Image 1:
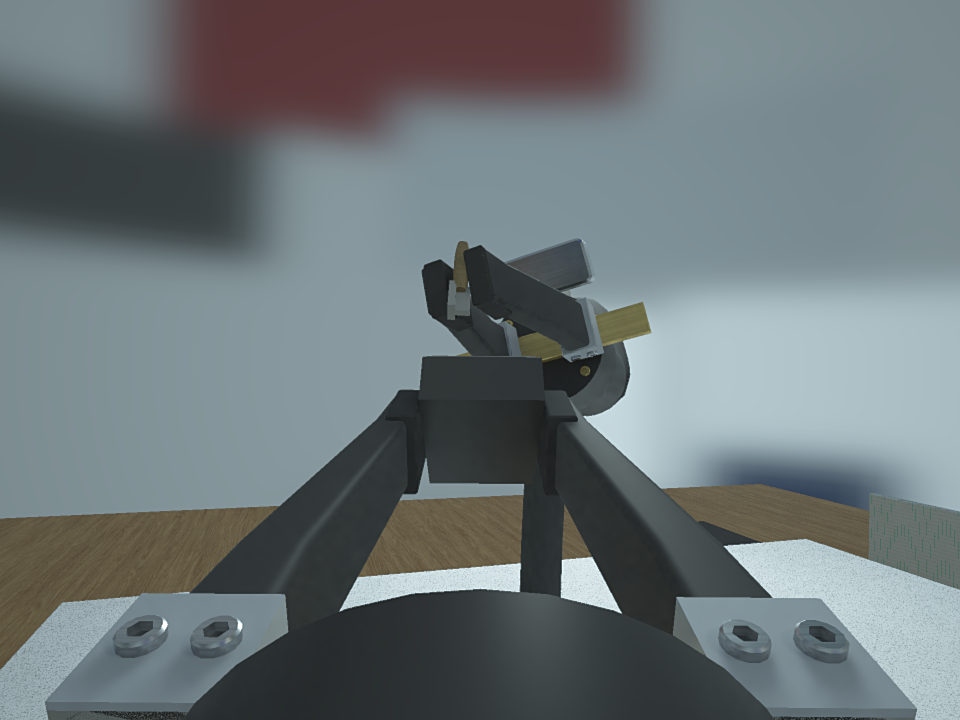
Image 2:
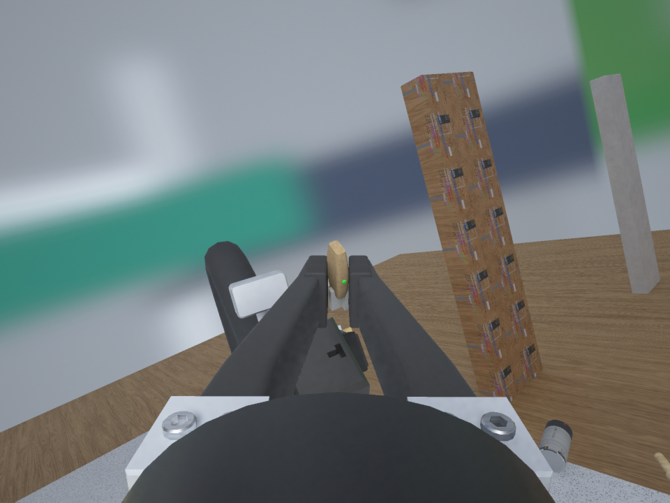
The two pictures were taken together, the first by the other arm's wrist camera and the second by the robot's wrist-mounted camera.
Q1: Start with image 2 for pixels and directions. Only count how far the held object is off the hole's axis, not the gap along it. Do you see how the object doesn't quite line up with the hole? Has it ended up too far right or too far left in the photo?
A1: It's ended up too far right.

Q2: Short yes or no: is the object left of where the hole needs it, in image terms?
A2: No

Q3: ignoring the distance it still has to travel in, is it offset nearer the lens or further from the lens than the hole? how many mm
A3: nearer the lens, 1.6 mm

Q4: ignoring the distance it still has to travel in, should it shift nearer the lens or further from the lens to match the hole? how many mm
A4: further from the lens, 1.6 mm
